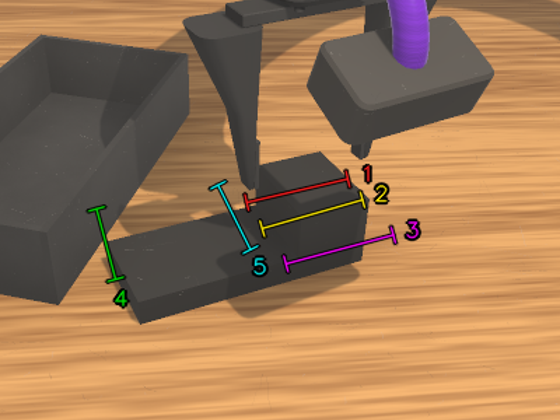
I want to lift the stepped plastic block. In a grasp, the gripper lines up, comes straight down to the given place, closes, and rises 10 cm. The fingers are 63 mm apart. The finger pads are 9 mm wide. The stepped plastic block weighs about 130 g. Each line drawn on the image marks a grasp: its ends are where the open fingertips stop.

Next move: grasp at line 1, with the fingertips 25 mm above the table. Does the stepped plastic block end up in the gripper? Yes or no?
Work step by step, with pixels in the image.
Open fingertips: [246, 202] and [347, 179]
Way in: clear.
The fingers overlap it by 15 mm from their tips.
Width at the pads: 39 mm
Once gripped, the pads press on it head-on.
Weight: about 130 g
Center of mass: [263, 233], 33 mm horizontally from the middle of where it's gripped
The pads can hold that.
Answer: Yes
